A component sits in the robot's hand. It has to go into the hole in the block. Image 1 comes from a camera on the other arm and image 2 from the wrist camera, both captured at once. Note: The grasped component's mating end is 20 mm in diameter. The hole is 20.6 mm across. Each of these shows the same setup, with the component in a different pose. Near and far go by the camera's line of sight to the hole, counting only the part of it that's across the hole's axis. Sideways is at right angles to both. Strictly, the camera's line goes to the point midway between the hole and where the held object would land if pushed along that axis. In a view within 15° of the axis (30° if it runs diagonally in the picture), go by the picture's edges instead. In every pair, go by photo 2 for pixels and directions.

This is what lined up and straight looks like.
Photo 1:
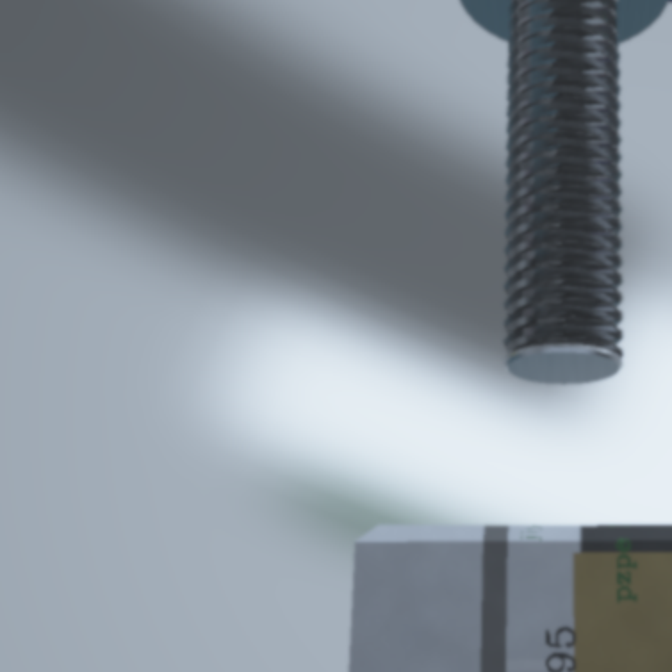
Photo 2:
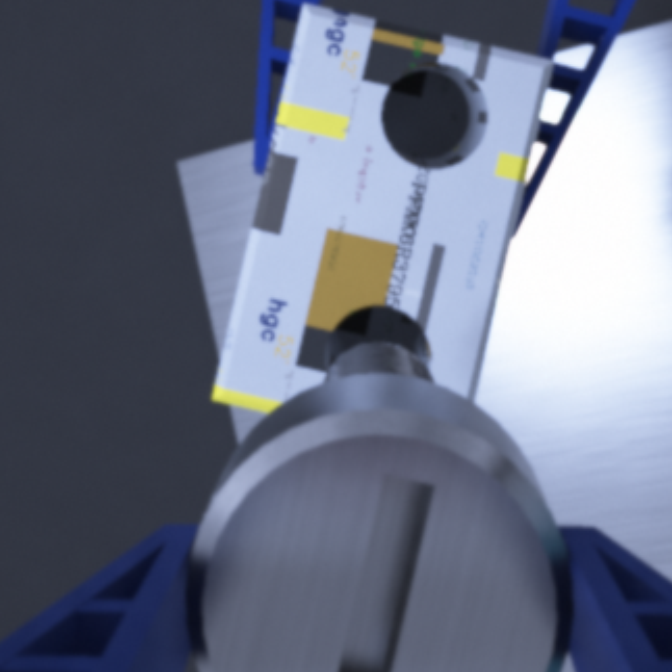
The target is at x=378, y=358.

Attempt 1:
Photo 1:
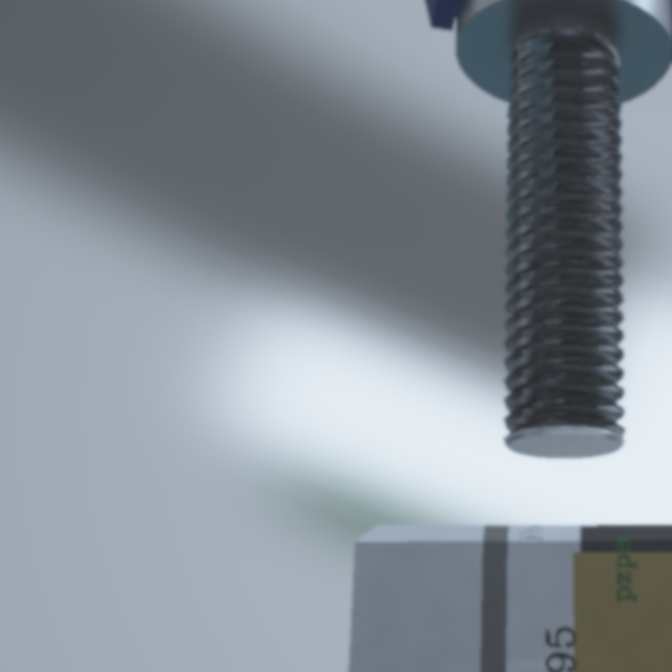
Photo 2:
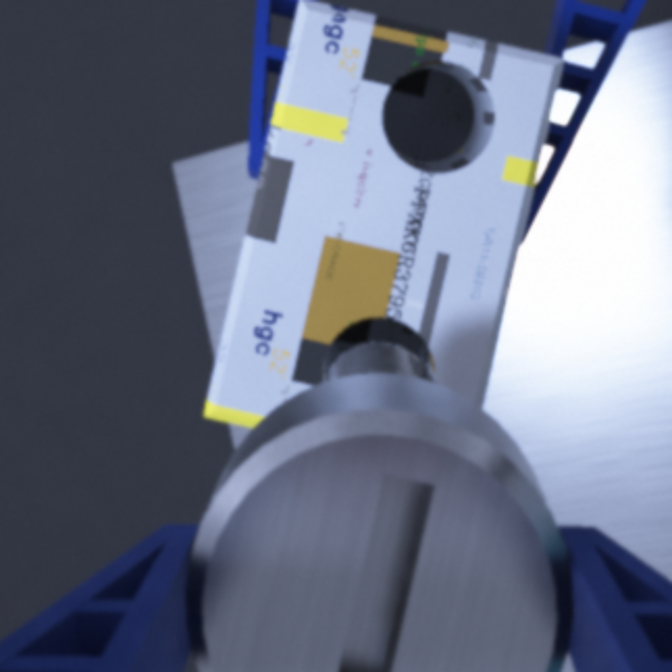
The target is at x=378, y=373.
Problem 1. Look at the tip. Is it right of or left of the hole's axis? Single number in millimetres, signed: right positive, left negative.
0
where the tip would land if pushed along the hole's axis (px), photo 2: x=378, y=372

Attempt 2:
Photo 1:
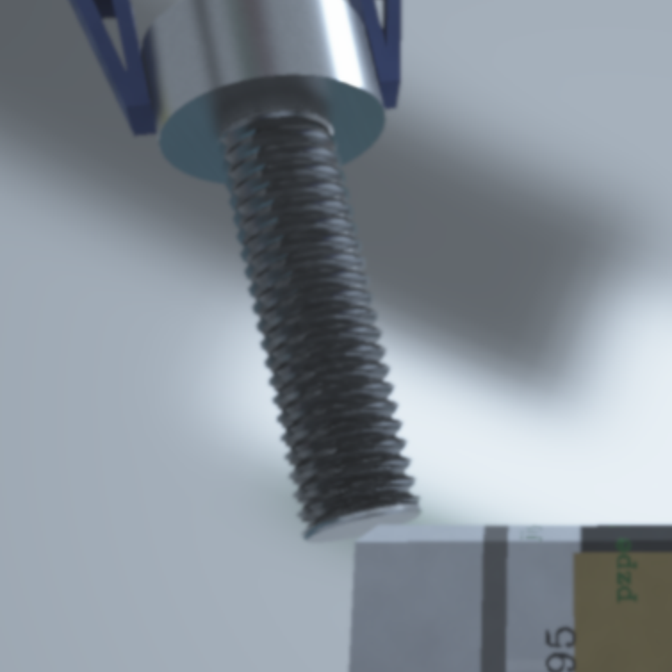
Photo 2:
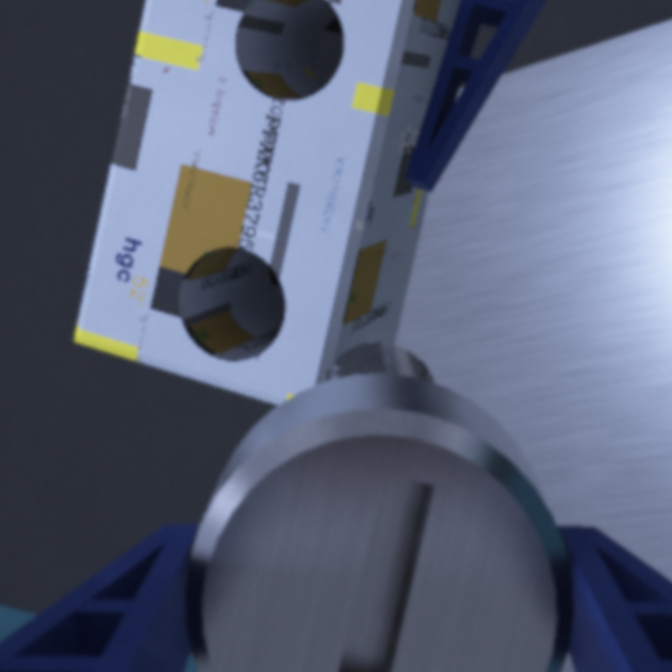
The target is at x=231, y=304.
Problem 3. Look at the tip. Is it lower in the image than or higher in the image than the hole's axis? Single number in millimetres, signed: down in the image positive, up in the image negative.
+26
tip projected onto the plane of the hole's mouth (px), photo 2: x=393, y=387

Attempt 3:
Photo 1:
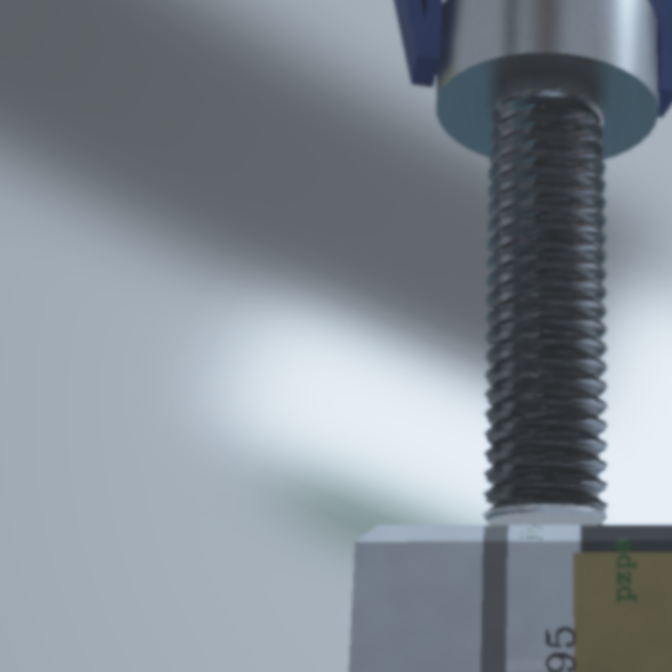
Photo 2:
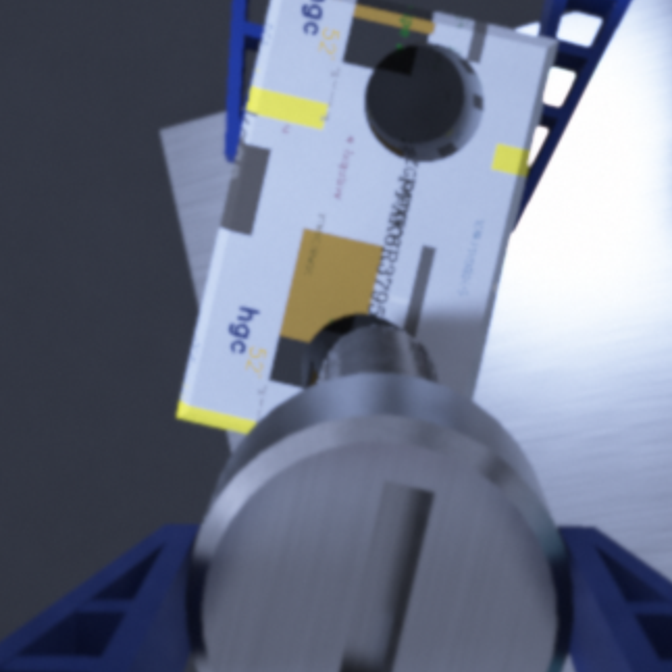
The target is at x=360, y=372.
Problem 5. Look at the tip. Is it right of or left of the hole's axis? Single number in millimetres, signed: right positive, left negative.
+3
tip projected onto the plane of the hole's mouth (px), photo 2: x=378, y=368

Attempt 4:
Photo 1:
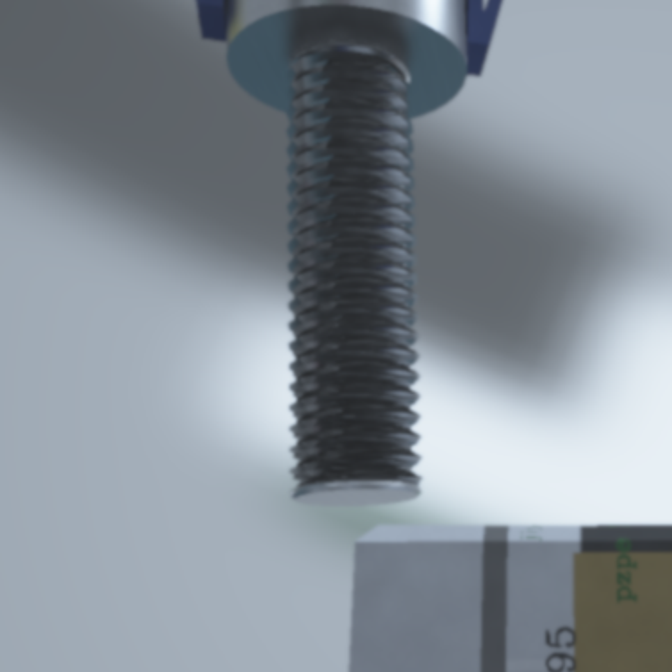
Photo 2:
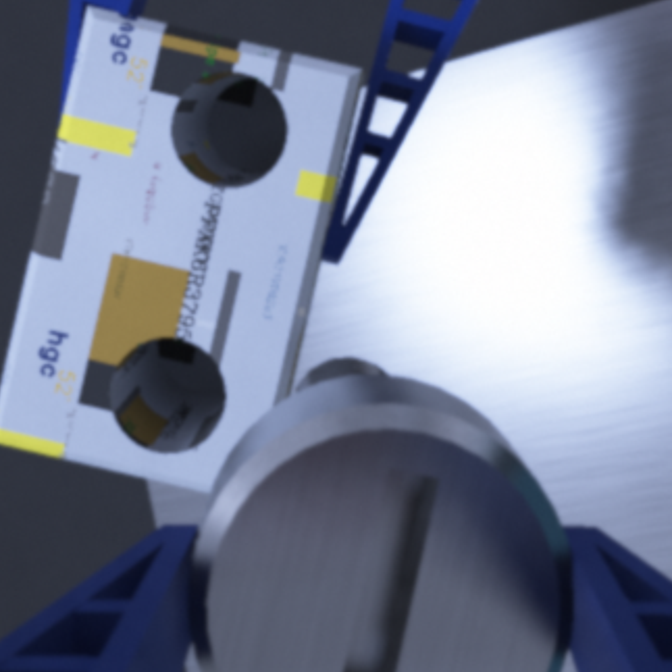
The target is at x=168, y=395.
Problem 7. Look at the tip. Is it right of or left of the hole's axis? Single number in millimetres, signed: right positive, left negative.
+32
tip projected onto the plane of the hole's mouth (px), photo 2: x=348, y=397
